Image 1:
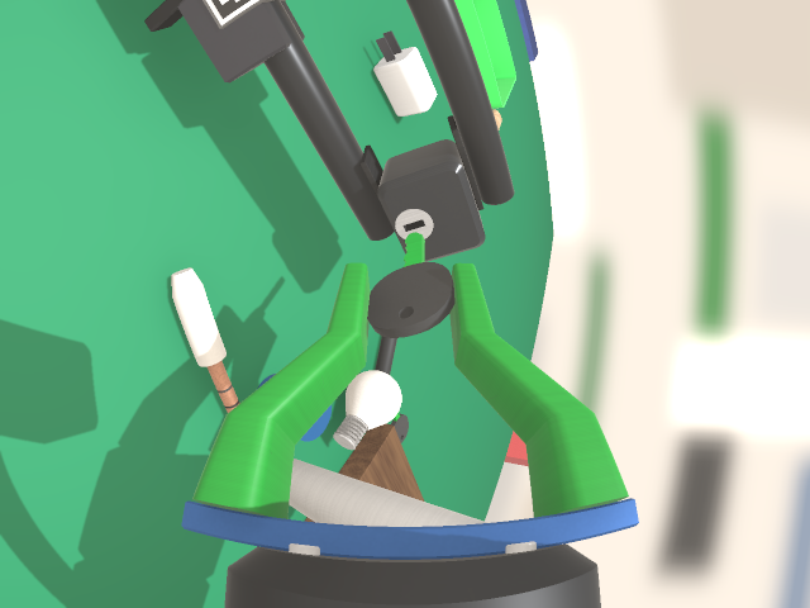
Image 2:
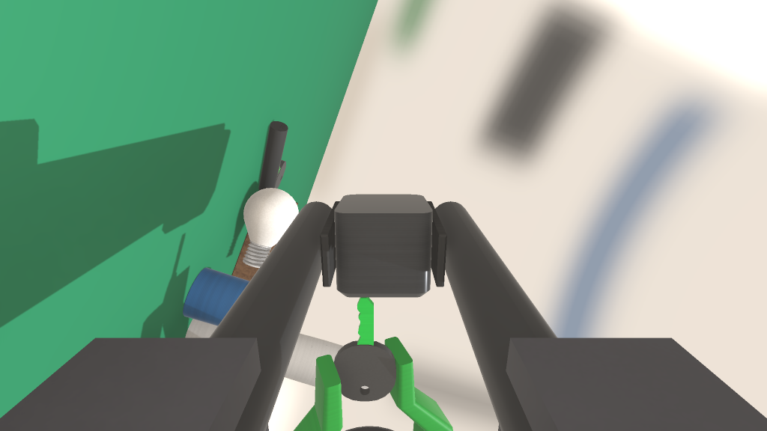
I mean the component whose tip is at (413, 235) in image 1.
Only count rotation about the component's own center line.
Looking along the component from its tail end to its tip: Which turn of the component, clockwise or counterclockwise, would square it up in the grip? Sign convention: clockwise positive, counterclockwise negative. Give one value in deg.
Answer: 22

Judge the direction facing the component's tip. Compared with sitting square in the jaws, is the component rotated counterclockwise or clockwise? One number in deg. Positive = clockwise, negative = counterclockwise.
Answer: 22

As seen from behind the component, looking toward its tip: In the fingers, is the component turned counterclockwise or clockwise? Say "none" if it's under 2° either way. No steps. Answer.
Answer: counterclockwise

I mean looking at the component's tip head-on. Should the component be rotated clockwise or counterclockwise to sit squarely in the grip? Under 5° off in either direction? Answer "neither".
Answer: counterclockwise
